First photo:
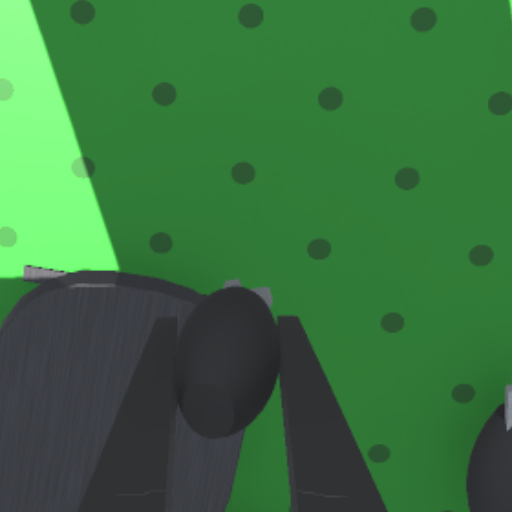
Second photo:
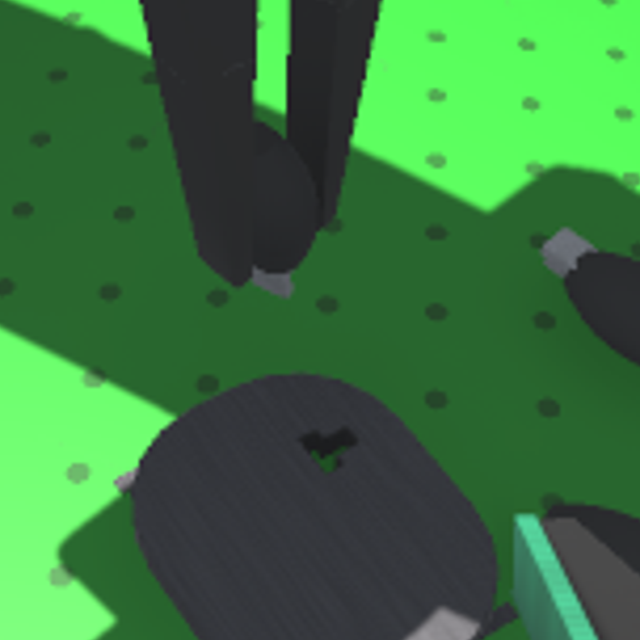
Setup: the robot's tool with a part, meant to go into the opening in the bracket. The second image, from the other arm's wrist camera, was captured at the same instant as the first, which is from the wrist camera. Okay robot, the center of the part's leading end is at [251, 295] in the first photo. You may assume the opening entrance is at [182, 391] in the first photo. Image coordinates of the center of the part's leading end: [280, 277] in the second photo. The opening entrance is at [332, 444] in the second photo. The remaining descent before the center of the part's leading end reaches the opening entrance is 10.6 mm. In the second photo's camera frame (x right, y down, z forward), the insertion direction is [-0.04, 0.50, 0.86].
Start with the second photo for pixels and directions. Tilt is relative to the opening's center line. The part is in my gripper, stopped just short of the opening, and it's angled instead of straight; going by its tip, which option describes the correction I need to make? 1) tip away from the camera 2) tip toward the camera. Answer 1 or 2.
2
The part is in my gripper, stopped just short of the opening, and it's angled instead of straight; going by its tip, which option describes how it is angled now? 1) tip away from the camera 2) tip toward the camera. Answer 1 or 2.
1
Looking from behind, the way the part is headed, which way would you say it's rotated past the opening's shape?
Counterclockwise.
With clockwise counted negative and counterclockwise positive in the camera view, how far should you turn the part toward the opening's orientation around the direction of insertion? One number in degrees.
-24°
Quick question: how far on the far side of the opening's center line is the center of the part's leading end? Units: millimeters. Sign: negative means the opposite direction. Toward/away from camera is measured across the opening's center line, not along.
25.4
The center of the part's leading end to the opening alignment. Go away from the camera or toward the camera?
toward
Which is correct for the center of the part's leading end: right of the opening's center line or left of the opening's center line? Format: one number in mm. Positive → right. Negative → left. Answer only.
-10.0
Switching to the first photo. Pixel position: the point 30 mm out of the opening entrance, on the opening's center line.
[178, 495]
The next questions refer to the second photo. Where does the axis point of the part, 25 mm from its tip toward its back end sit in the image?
[258, 184]
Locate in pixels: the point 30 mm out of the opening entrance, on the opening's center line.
[343, 325]
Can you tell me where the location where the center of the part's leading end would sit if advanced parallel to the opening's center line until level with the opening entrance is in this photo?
[279, 318]
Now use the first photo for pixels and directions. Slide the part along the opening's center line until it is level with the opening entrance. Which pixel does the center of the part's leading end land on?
[249, 266]
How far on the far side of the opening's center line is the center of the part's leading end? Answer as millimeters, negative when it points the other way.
-24.7
